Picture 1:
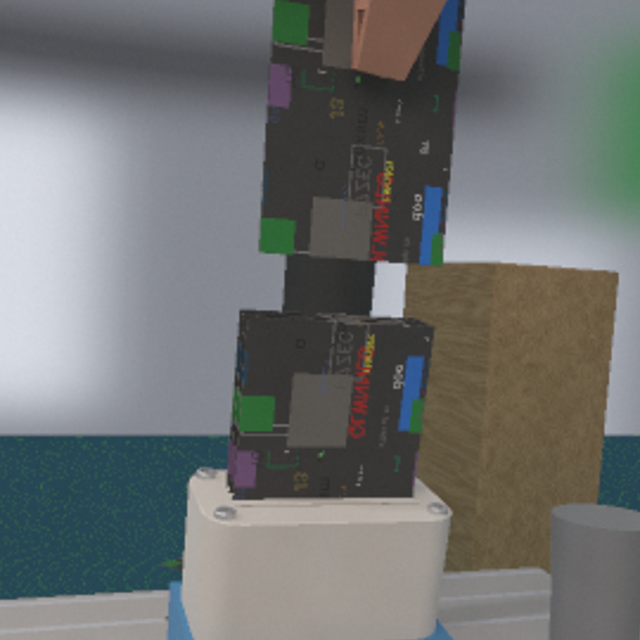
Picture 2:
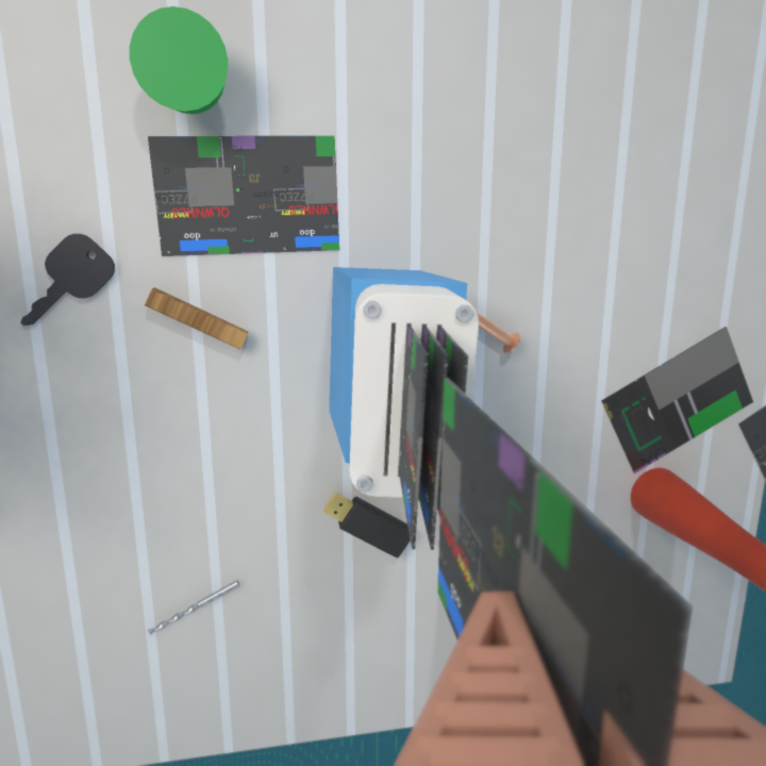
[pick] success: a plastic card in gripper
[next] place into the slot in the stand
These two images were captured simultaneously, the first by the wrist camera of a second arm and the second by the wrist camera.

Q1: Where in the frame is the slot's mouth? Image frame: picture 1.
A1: (330, 503)
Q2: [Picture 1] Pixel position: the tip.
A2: (353, 259)
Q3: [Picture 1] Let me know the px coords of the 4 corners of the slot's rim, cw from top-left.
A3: (238, 504), (415, 501), (417, 503), (239, 506)
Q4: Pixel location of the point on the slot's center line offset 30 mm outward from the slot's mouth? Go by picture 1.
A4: (341, 401)
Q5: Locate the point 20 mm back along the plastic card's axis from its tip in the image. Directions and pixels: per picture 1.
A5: (359, 185)
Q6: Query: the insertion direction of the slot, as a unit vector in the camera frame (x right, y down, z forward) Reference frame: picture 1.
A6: [-0.11, 0.97, 0.24]
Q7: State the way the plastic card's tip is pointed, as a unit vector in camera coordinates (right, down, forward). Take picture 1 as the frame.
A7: [-0.08, 0.99, 0.14]
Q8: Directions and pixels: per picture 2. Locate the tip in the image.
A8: (442, 489)
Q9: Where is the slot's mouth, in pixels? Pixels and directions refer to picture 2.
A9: (389, 402)
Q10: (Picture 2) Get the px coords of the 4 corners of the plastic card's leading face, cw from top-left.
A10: (444, 384), (447, 384), (441, 586), (437, 586)
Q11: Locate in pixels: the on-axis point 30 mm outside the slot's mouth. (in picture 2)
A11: (395, 429)
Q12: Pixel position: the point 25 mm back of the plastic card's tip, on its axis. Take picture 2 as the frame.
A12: (473, 542)
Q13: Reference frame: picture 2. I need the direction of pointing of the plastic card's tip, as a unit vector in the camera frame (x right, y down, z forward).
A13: [-0.15, -0.24, 0.96]
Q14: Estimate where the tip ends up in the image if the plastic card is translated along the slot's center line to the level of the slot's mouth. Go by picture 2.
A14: (415, 408)
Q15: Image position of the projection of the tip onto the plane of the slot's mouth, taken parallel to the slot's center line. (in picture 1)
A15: (328, 492)
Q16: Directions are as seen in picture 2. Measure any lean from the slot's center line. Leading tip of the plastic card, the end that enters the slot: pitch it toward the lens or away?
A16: Away
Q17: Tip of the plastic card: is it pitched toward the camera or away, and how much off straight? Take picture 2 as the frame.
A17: Toward, 2°
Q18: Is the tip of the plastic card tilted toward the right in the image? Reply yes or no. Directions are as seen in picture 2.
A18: no
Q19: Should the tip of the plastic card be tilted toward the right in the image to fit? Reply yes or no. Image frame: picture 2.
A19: yes
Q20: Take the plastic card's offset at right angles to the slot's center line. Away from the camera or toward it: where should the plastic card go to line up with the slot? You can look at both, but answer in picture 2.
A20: Toward it
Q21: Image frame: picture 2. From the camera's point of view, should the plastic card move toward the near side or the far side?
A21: Toward the near side.
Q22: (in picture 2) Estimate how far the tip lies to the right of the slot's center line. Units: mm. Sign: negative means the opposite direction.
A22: 7.9
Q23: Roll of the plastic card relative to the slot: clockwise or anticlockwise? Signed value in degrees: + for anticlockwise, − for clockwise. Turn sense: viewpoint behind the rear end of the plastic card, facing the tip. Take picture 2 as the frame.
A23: 2
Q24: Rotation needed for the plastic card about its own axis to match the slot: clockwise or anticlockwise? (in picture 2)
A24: clockwise
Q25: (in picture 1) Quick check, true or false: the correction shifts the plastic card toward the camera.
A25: True
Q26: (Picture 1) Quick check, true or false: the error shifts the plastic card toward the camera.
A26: False
